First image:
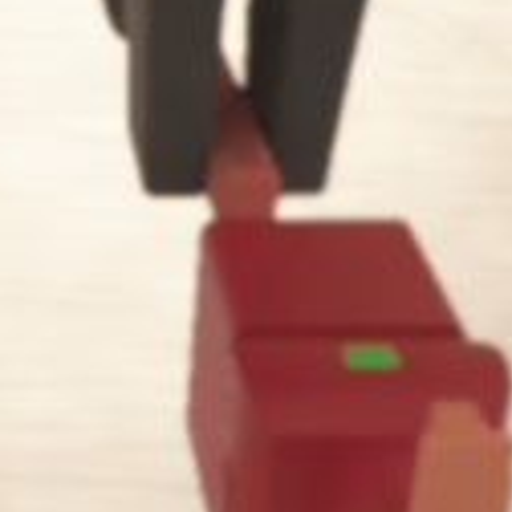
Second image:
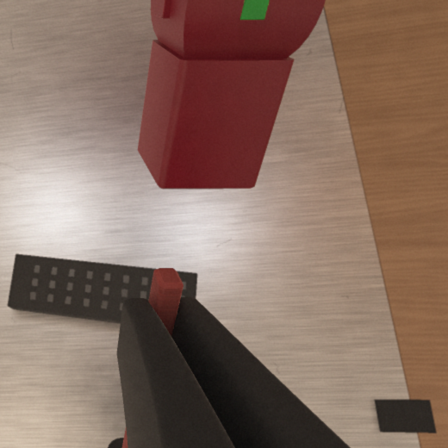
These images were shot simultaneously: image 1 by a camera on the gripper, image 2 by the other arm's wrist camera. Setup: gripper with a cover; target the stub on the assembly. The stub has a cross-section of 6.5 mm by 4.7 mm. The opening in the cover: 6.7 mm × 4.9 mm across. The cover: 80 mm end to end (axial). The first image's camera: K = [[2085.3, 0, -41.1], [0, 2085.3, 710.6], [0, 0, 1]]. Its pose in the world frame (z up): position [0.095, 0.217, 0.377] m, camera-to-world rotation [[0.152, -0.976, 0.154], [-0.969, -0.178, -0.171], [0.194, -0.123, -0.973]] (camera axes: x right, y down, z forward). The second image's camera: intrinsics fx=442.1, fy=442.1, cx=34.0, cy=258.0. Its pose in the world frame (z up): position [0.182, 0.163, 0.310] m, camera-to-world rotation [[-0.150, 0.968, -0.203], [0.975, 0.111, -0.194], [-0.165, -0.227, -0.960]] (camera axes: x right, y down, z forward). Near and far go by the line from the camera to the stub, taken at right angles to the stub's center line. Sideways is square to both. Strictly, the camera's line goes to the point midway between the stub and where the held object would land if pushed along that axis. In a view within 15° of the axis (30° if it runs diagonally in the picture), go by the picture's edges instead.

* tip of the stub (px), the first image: (250, 210)
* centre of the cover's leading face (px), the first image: (294, 327)
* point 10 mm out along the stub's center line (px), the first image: (268, 259)
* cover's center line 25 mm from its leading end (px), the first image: (355, 495)
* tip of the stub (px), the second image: (169, 275)
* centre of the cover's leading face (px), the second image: (191, 167)
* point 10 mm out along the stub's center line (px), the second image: (177, 231)
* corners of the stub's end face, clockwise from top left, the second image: (158, 267), (173, 267), (180, 282), (164, 282)
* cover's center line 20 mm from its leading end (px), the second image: (219, 35)
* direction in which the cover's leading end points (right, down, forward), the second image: [0.00, 0.82, 0.57]
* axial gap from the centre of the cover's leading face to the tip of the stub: 22.5 mm
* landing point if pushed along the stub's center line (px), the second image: (168, 275)
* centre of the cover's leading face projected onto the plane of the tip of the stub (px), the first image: (250, 210)
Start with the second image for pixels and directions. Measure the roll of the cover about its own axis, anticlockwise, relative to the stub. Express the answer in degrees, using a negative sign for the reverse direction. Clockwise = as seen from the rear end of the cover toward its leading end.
0
